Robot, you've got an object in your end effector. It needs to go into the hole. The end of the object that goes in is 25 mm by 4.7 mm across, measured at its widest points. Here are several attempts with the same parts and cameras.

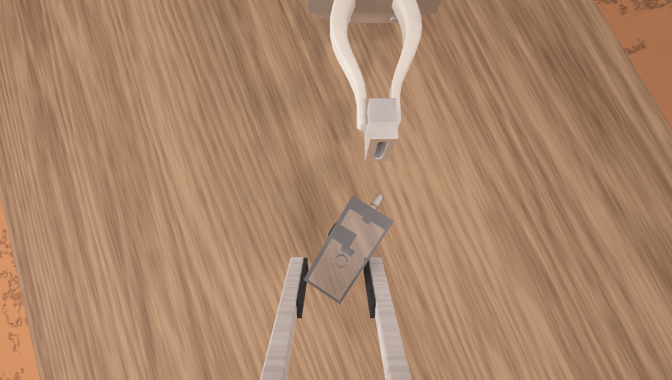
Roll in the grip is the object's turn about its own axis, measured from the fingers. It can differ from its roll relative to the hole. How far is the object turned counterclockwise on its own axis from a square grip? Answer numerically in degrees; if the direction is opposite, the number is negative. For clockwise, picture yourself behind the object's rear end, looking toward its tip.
0
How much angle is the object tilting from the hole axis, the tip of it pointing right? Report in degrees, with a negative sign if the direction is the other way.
32
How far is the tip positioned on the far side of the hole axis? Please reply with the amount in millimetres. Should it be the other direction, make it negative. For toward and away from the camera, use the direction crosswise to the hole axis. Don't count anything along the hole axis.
-1
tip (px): (378, 200)

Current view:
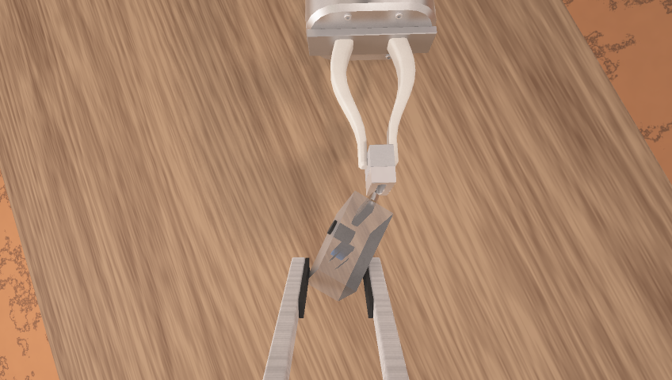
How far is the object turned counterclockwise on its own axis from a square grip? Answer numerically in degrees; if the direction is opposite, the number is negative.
-20
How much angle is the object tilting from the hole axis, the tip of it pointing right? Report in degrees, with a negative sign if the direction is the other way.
23
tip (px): (368, 202)

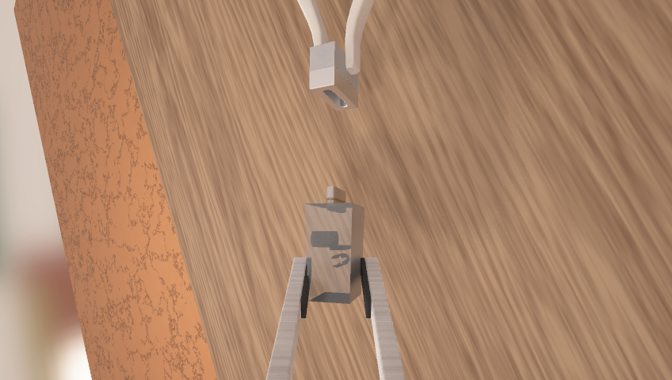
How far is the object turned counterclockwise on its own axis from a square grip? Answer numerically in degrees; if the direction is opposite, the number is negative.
16
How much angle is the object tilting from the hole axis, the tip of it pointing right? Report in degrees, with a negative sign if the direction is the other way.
0
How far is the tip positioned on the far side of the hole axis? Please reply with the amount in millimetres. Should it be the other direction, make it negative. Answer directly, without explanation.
-2
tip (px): (336, 189)

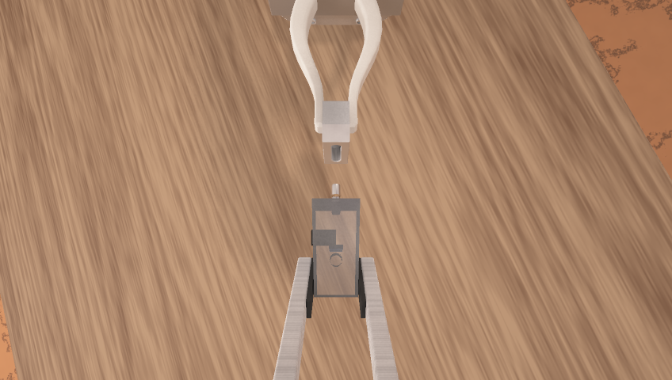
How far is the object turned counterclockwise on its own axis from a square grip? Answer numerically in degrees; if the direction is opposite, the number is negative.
0
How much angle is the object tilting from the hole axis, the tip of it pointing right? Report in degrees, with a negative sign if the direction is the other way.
0
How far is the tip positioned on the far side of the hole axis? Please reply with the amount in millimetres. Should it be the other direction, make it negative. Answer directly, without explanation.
0
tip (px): (335, 189)

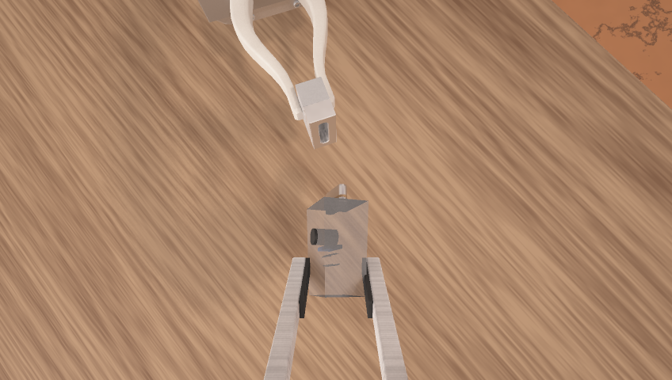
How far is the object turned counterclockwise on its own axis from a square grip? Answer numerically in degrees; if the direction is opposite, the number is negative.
-20
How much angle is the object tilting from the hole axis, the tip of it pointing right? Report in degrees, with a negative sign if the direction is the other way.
19
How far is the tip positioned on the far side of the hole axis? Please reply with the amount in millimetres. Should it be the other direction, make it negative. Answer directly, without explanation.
7
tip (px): (335, 189)

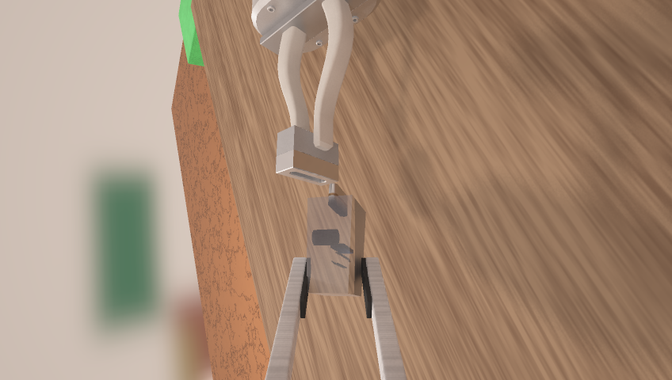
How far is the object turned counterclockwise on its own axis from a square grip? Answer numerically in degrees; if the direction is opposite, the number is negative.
17
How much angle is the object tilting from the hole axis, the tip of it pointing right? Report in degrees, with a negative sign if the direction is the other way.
2
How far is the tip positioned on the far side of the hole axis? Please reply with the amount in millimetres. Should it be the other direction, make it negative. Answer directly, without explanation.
2
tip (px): (338, 190)

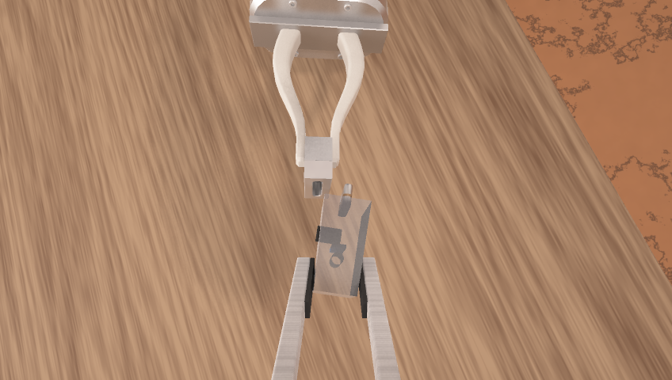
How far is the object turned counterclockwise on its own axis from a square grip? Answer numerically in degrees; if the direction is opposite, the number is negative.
-6
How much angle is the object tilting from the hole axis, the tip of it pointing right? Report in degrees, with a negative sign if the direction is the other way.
8
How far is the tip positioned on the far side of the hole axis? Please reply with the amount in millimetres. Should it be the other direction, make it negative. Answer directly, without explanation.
2
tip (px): (346, 191)

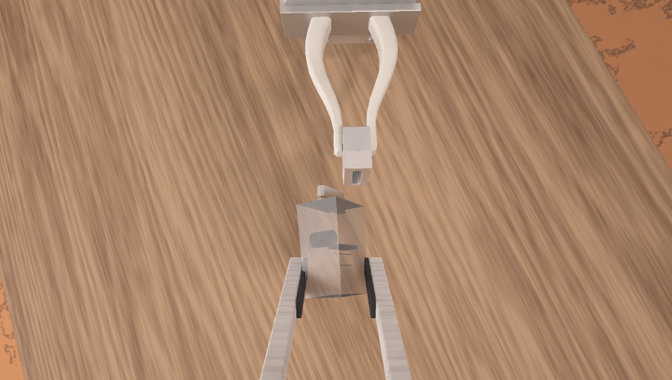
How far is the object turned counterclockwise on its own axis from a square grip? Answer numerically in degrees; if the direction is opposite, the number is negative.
31
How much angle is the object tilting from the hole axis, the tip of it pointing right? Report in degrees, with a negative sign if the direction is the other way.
-2
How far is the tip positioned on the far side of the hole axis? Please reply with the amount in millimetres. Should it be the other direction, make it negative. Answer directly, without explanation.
-4
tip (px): (330, 189)
